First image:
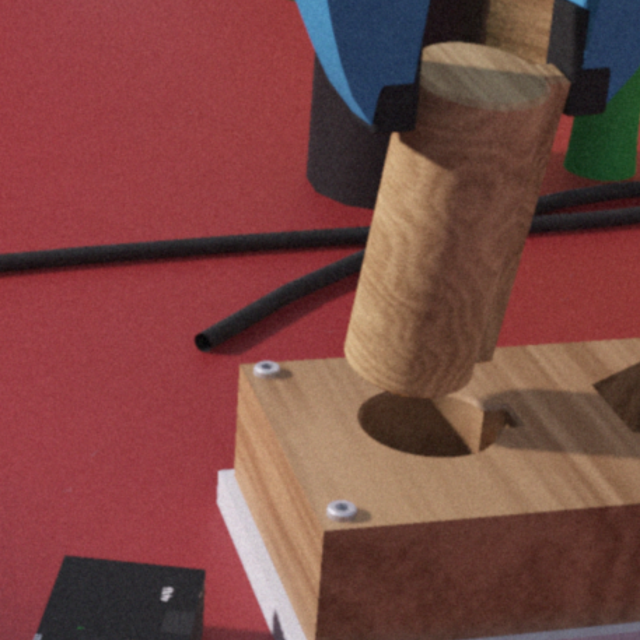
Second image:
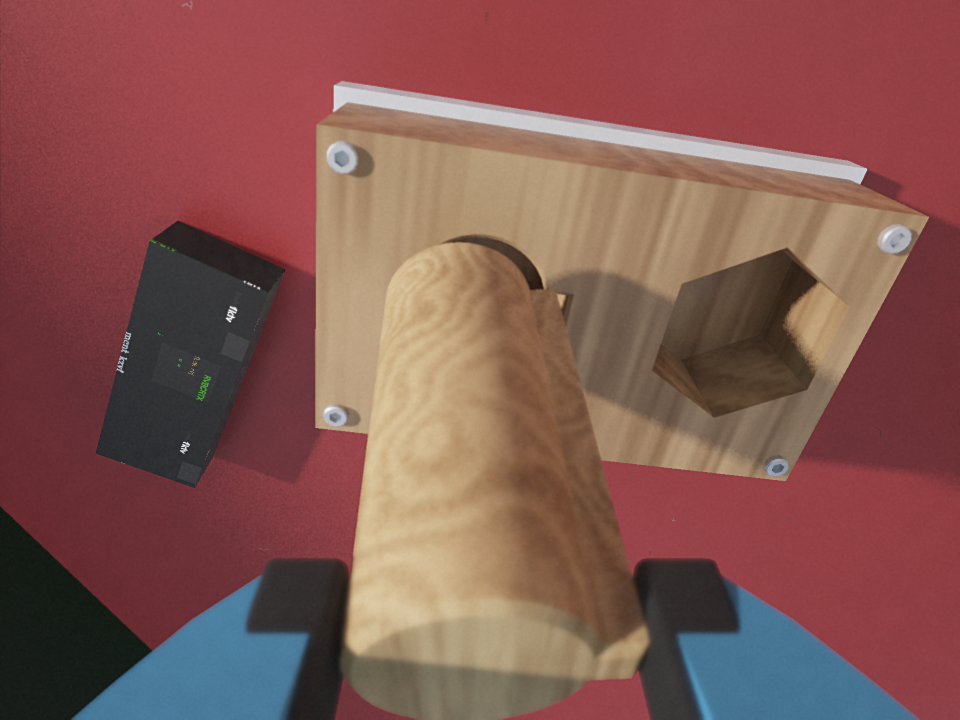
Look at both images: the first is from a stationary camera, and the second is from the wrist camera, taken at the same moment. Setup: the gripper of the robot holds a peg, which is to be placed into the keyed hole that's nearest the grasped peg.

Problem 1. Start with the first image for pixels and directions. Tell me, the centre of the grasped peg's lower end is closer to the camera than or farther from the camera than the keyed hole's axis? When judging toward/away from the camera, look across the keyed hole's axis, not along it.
farther
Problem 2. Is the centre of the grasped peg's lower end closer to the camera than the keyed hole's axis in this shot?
no
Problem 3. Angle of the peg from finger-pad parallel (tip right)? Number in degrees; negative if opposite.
-3
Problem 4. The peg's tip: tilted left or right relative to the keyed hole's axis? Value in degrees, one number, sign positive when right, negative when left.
-7
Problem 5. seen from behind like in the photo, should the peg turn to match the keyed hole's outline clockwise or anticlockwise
clockwise
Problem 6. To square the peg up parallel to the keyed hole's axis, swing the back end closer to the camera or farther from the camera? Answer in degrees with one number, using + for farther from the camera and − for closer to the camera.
7
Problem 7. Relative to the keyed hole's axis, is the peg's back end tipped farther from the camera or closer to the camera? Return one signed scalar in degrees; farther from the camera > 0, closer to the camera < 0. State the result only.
-7
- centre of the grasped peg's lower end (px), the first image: [407, 362]
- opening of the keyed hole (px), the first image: [429, 421]
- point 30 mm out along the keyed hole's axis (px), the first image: [442, 304]
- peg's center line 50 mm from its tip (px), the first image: [455, 173]
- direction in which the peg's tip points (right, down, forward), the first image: [-0.14, 0.81, 0.57]
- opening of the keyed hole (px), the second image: [477, 304]
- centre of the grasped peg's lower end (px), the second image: [458, 303]
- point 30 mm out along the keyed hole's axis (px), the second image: [477, 372]
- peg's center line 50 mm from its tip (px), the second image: [466, 501]
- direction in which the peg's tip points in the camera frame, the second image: [-0.05, -0.64, 0.77]
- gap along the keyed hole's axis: 13 mm
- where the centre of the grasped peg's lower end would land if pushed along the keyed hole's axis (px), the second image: [460, 279]
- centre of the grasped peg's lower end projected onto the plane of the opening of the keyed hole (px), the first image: [402, 411]
